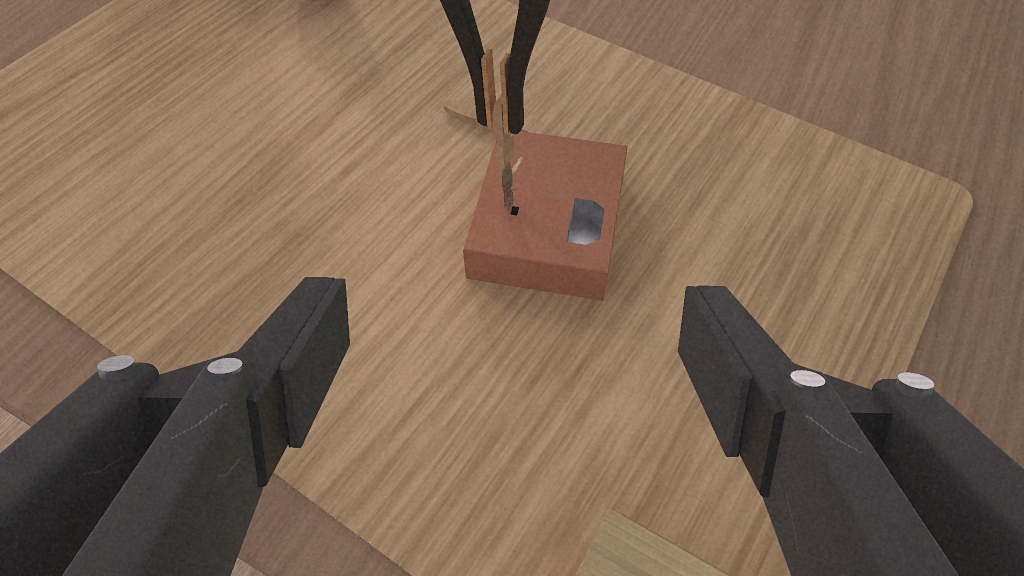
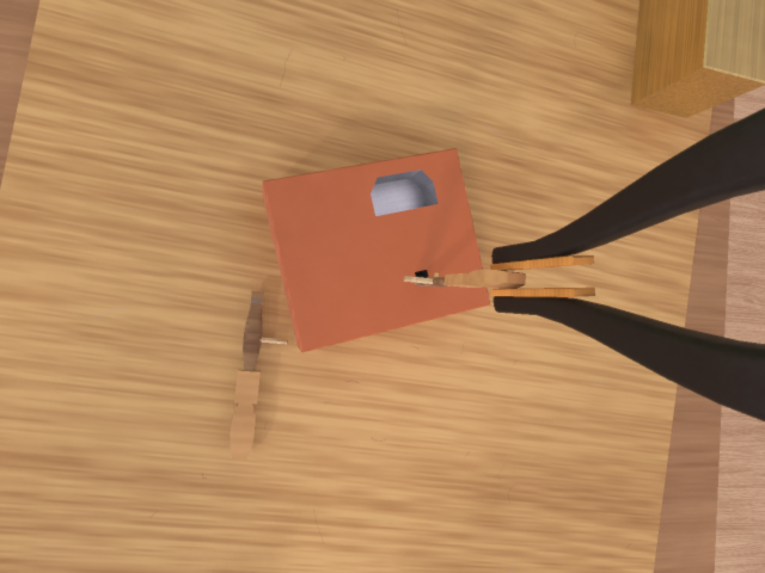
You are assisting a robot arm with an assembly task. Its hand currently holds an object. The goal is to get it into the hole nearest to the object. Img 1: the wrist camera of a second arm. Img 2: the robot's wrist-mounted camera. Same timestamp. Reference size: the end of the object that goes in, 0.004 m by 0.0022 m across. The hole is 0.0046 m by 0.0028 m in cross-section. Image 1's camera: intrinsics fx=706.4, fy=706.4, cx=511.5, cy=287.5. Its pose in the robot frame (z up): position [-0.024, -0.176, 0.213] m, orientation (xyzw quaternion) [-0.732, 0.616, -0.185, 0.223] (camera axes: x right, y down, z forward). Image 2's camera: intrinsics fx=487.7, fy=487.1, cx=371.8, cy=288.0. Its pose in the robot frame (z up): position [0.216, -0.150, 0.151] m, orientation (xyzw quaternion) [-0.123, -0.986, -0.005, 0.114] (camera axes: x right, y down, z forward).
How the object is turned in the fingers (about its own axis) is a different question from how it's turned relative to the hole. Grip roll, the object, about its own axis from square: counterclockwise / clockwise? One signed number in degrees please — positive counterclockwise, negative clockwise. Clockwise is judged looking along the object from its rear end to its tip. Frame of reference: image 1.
-7
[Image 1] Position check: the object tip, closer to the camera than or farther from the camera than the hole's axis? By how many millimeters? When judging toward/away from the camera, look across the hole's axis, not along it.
1.9 mm farther
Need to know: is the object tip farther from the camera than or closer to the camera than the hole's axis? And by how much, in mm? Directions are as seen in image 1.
1.9 mm farther
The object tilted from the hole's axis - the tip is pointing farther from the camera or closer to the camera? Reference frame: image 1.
farther
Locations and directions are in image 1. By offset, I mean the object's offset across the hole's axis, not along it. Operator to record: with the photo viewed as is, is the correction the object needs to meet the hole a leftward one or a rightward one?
Rightward
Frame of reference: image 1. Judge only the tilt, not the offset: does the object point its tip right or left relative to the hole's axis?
right
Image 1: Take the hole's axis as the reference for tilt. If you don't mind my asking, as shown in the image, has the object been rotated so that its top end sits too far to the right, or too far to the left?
Its top end sits 2° too far to the left.
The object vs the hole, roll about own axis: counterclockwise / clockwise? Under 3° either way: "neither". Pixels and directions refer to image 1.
clockwise
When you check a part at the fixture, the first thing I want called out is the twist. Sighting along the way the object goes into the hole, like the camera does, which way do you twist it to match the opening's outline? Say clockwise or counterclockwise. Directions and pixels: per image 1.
counterclockwise
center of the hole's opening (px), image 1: (514, 210)
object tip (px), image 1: (509, 206)
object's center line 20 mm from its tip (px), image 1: (506, 174)
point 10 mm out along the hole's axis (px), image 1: (514, 194)
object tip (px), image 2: (420, 283)
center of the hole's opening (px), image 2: (421, 274)
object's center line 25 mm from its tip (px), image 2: (451, 281)
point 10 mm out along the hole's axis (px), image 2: (431, 273)
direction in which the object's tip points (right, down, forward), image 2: [-0.28, 0.01, 0.96]
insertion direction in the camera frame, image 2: [-0.23, 0.02, 0.97]
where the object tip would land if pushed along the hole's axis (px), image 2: (419, 283)
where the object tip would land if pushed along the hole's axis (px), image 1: (509, 207)
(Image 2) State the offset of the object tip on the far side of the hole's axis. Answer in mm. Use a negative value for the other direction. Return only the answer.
-1.1
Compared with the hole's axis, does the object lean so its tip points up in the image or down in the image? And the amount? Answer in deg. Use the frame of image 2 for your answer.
1° up
